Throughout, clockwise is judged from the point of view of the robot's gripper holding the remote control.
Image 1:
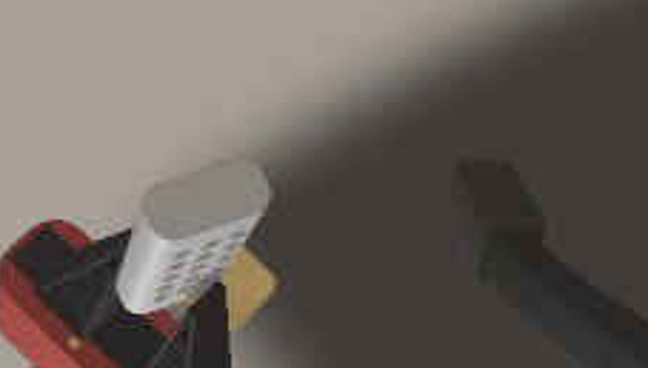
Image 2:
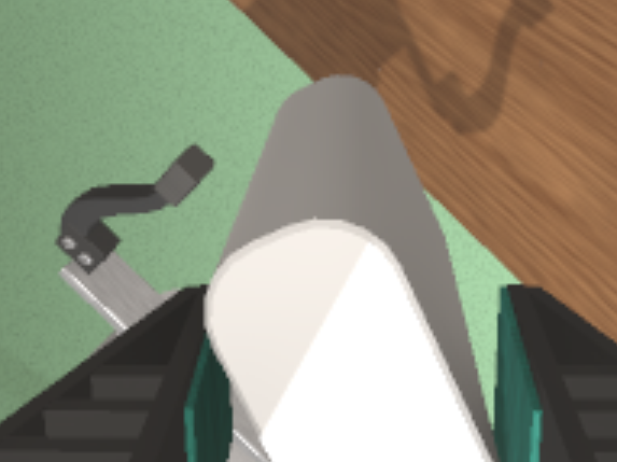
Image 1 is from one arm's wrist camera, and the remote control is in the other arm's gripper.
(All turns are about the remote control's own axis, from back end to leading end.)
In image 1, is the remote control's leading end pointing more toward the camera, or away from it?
toward
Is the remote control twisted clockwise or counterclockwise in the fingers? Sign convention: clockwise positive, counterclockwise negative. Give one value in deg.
-24
